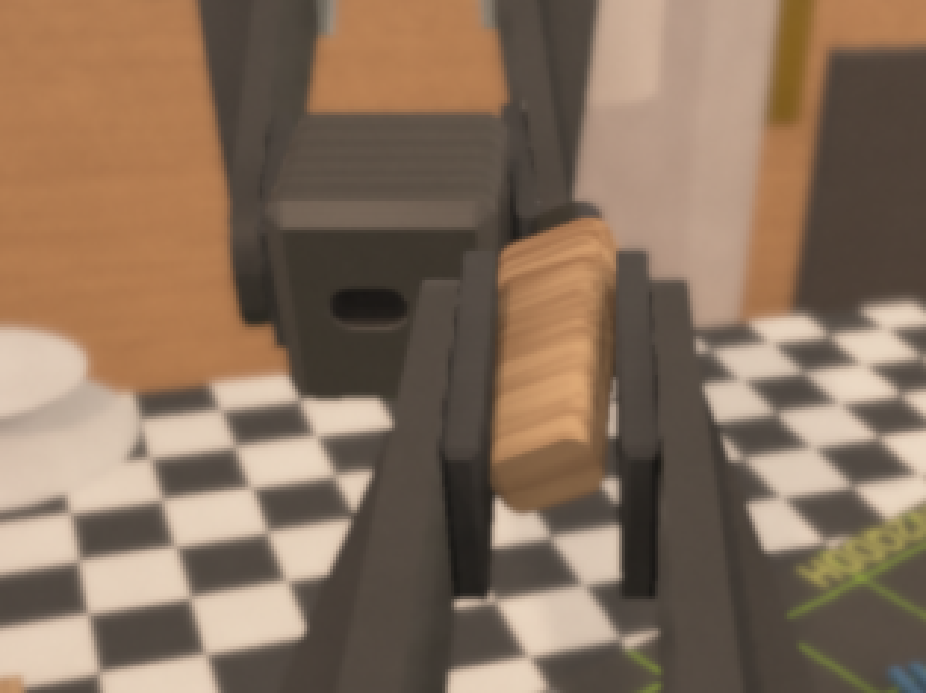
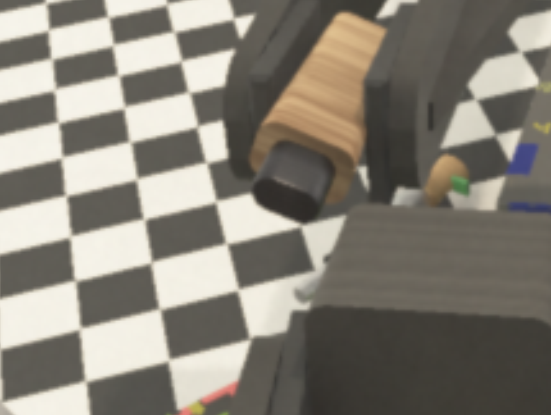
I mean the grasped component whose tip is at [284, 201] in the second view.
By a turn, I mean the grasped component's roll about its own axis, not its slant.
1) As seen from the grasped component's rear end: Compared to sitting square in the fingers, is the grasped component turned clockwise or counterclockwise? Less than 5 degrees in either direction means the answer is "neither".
Counterclockwise
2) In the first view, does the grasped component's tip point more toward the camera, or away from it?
Away
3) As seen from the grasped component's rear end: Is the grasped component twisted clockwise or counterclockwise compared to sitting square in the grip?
Counterclockwise
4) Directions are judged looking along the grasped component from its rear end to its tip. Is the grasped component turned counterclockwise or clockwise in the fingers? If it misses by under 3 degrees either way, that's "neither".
Counterclockwise
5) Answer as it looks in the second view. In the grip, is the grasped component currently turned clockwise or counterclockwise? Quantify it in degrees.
Clockwise, 22.4 degrees
